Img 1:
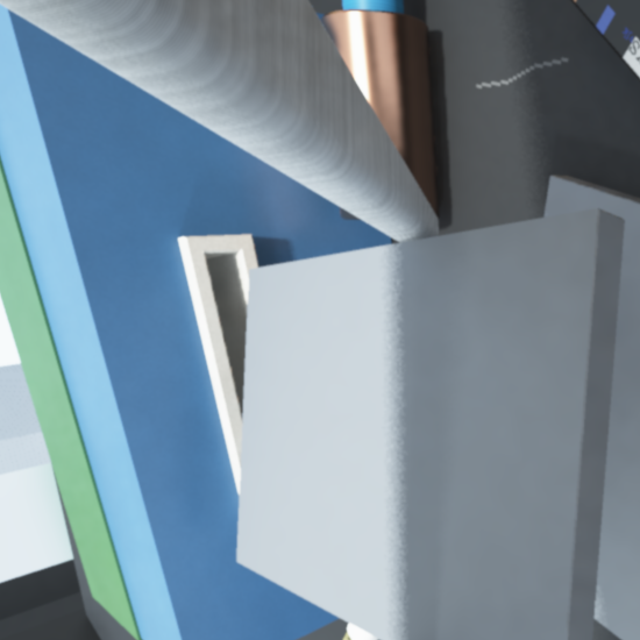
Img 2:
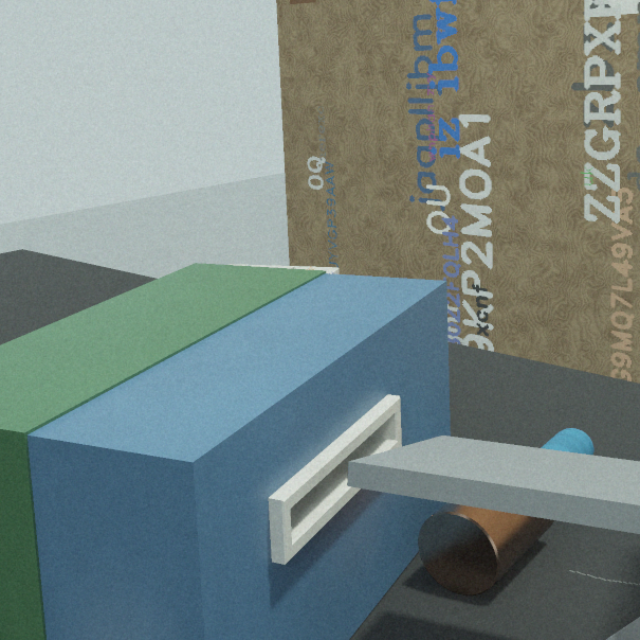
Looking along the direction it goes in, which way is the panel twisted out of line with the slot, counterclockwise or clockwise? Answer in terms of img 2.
It's twisted 15° clockwise out of line.
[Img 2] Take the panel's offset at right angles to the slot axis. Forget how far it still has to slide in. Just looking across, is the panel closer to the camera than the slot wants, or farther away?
closer
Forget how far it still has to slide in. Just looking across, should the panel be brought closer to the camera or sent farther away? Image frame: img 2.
farther away
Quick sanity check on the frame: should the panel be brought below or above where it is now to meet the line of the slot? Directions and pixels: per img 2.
Below
